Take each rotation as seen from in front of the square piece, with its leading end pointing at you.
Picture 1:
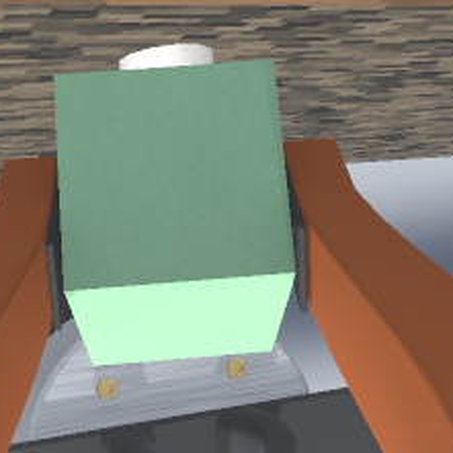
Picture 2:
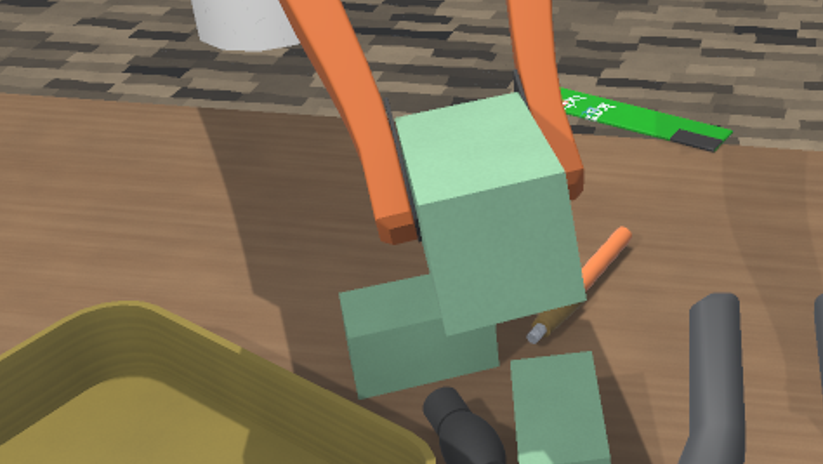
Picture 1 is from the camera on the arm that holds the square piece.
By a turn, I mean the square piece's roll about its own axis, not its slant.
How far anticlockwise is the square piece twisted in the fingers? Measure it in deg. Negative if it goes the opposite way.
-1
